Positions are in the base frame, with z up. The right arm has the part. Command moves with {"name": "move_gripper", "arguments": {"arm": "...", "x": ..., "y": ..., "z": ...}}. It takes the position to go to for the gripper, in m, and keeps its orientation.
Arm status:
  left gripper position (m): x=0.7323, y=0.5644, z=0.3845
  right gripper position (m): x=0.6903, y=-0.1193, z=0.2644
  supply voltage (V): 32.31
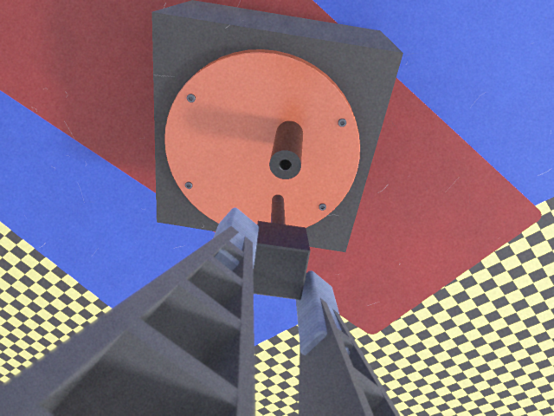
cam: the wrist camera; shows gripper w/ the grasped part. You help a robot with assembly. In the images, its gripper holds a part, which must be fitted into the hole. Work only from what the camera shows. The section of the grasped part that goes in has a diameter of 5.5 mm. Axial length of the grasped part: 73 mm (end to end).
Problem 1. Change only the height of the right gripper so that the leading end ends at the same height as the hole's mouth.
{"name": "move_gripper", "arguments": {"arm": "right", "x": 0.6903, "y": -0.1193, "z": 0.2295}}
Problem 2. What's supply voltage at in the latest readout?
32.31 V
